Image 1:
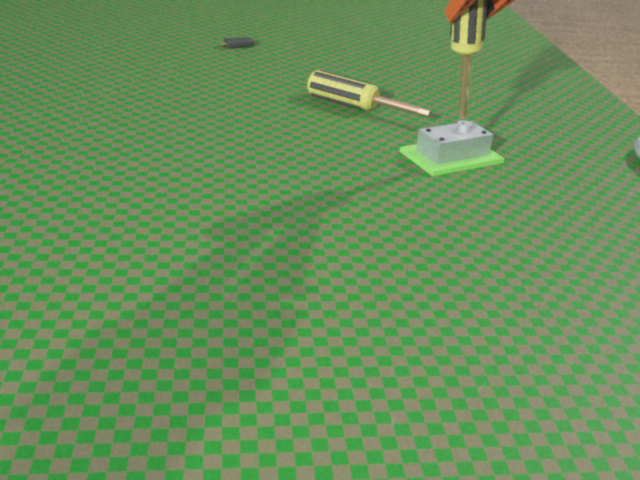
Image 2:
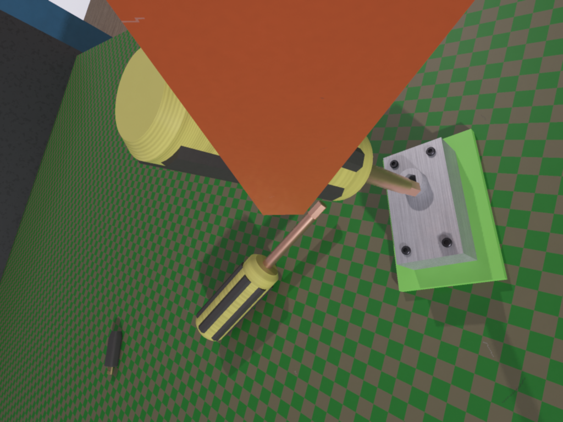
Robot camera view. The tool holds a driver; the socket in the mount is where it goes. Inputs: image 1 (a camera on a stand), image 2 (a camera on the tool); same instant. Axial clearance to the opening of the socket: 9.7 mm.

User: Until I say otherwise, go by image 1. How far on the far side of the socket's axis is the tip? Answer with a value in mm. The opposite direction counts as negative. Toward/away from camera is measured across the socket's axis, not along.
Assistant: -9.6

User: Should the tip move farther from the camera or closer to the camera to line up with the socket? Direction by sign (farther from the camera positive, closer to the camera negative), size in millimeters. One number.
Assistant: +9.6

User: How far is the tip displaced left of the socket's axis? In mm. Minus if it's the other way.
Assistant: +3.1

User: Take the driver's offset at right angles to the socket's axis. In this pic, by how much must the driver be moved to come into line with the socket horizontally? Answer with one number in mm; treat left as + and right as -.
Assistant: -3.1 mm

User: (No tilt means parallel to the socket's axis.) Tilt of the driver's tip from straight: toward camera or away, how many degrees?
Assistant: Away, 6°

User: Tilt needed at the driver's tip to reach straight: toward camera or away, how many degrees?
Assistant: Toward, 6°

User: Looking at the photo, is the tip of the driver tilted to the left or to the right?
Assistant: To the right.

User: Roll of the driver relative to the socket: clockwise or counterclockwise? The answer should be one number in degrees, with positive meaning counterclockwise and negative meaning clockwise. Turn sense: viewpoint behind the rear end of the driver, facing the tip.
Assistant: 0
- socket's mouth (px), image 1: (465, 123)
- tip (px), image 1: (462, 115)
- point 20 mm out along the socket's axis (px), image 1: (469, 100)
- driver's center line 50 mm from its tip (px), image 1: (466, 56)
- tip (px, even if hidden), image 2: (413, 189)
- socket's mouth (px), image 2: (409, 180)
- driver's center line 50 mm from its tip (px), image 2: (351, 167)
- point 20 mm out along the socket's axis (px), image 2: (388, 166)
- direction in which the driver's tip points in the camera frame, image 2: [0.66, 0.10, 0.75]
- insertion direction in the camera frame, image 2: [0.67, 0.25, 0.70]
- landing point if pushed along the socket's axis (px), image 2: (423, 195)
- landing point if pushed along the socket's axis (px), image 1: (460, 127)
